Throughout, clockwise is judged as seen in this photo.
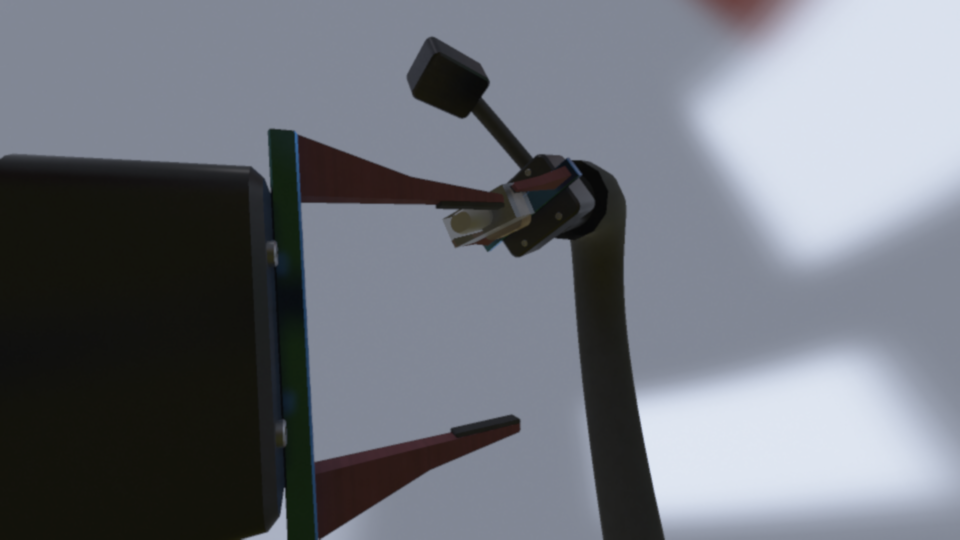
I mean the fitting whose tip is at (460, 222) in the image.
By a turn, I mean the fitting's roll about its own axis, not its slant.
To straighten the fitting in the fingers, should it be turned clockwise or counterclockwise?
counterclockwise
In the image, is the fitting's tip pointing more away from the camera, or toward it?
toward
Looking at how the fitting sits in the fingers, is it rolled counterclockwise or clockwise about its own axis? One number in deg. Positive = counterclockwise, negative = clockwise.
-12.8
